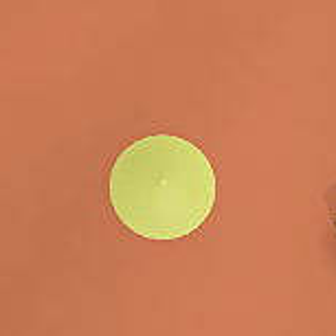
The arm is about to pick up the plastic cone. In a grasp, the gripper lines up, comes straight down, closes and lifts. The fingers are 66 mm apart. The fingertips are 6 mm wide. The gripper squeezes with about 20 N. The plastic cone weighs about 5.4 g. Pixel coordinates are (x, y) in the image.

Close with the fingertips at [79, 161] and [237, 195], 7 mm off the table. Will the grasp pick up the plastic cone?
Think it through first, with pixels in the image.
Way in: clear.
The fingers overlap it by 5 mm from their tips.
They meet a corner or a slope.
That's too steep for friction to hold.
Answer: No
